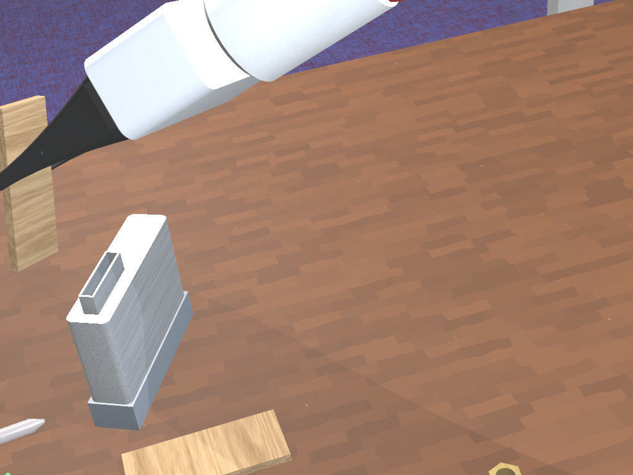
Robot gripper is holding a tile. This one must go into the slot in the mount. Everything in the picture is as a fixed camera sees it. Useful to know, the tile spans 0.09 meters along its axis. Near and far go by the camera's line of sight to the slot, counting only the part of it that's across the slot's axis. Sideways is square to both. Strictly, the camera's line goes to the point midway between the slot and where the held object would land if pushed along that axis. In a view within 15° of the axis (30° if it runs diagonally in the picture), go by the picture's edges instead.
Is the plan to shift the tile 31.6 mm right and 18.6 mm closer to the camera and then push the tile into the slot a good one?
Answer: Not yet. Swing the tile's back end 11° left and 14° closer to the camera, pivoting on its tip. Turn it 8° counterclockwise, as seen from its back end. Then make that move, and push it straight in.
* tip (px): (35, 260)
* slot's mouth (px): (99, 273)
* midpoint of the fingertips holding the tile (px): (20, 175)
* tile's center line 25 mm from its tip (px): (31, 218)
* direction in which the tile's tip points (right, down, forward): [0.00, 0.95, 0.32]
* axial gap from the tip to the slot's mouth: 8.0 mm
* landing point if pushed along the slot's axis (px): (38, 272)
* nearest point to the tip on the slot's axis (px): (96, 262)
